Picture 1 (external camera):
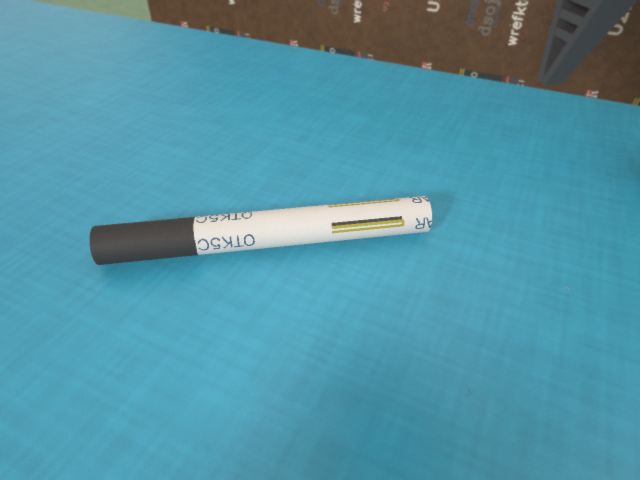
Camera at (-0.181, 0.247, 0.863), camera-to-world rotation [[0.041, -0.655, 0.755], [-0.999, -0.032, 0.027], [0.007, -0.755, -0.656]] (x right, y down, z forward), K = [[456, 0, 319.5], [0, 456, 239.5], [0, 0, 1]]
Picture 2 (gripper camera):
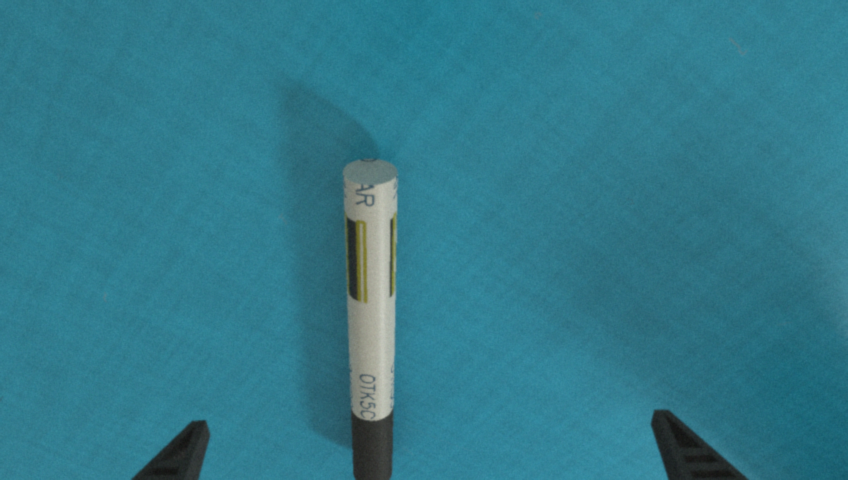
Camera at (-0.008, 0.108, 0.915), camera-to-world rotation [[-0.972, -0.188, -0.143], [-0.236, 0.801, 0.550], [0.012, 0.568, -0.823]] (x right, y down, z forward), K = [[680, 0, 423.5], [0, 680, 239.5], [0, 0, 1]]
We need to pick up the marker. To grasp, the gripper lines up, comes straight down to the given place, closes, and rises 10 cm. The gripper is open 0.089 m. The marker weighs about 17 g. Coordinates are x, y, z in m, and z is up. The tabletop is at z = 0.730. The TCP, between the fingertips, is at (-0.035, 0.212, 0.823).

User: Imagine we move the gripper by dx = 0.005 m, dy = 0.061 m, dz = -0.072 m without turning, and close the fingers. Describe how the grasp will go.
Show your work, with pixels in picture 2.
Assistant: Open fingertips: (235, 373) and (500, 366)
Their height above the table: 0.021 m
Way in: clear.
Between the pads: nothing. They close 0.005 m short of it.
Answer: The fingers miss it, and close on air.
